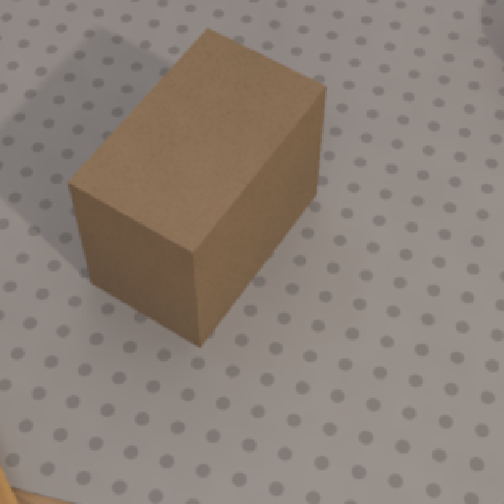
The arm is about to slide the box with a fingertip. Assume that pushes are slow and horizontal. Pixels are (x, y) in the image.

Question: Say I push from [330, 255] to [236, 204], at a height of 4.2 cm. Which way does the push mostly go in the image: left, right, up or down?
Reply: left

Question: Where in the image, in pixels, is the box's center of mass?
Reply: [204, 188]

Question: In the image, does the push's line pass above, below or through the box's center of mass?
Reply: Through it

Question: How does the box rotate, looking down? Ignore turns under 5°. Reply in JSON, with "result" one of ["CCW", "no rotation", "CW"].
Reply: {"result": "no rotation"}
